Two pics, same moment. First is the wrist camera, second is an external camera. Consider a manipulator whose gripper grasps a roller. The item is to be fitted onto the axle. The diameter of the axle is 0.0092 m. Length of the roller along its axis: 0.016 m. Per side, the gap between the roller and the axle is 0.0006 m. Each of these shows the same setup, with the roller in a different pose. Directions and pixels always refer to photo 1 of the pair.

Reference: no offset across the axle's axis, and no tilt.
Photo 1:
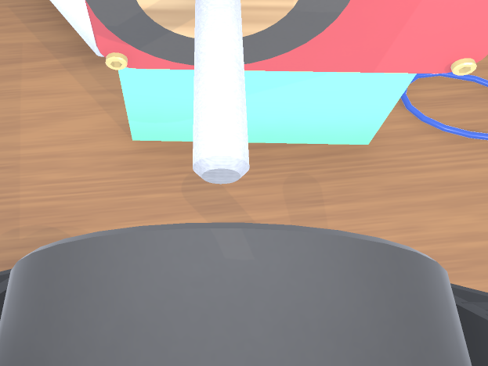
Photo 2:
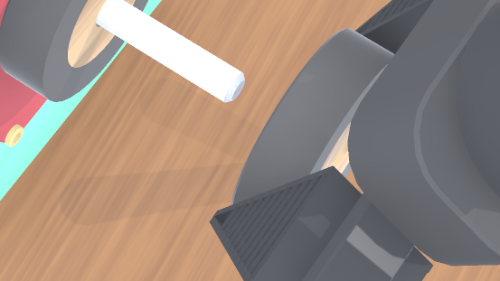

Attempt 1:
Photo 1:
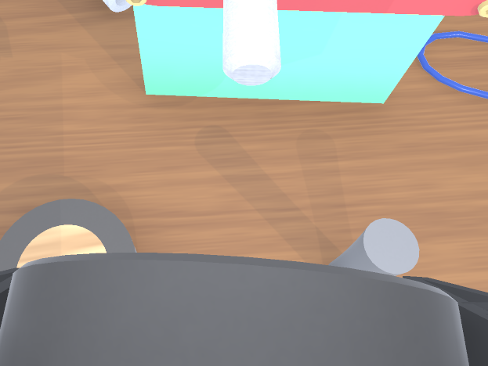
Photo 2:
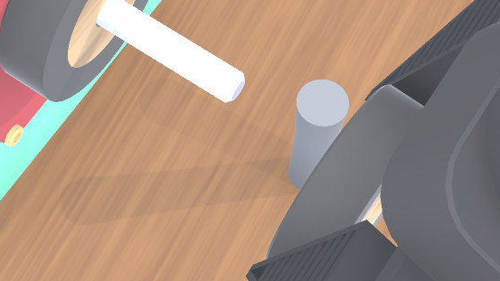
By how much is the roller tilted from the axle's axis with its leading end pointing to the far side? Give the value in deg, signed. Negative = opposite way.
-2
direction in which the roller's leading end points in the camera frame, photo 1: [0.07, -0.87, 0.48]
